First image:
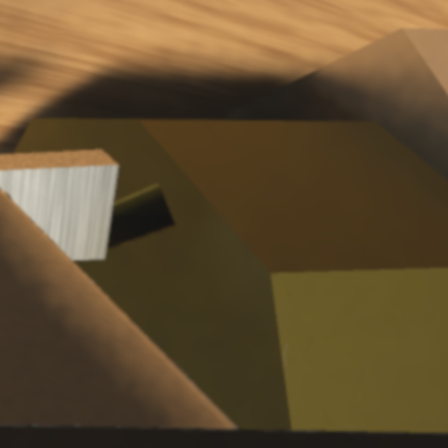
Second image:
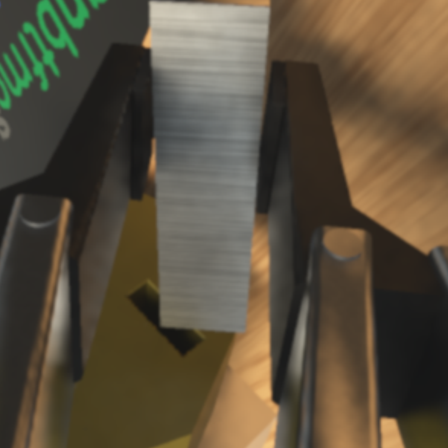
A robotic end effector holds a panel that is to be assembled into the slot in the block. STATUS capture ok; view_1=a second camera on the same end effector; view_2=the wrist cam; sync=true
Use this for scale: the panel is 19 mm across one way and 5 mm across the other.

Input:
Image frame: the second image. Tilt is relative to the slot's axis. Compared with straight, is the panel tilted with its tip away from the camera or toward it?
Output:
It's tilted with its tip toward the camera.
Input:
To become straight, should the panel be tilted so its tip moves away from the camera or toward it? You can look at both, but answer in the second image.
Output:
It should be tilted so its tip moves away from the camera.
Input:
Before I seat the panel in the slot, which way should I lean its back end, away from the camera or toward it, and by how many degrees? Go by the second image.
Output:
Toward the camera, by 6 degrees.
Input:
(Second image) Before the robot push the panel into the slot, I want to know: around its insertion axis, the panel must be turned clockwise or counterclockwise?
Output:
Clockwise
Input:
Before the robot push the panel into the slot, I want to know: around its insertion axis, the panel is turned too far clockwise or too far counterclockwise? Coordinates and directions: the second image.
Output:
Too far counterclockwise
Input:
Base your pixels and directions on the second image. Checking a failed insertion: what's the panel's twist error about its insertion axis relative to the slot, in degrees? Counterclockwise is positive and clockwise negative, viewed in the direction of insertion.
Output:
40°
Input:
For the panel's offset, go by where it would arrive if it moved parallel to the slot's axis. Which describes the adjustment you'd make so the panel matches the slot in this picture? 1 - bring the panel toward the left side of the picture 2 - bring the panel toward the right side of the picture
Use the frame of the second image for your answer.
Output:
1
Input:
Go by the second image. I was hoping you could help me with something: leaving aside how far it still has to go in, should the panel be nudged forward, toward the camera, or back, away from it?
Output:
back
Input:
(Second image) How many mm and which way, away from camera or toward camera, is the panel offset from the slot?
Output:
7.0 mm toward the camera.
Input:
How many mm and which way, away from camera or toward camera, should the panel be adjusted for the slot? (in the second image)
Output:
7.0 mm away from the camera.
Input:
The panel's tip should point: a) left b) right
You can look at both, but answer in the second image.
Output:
a
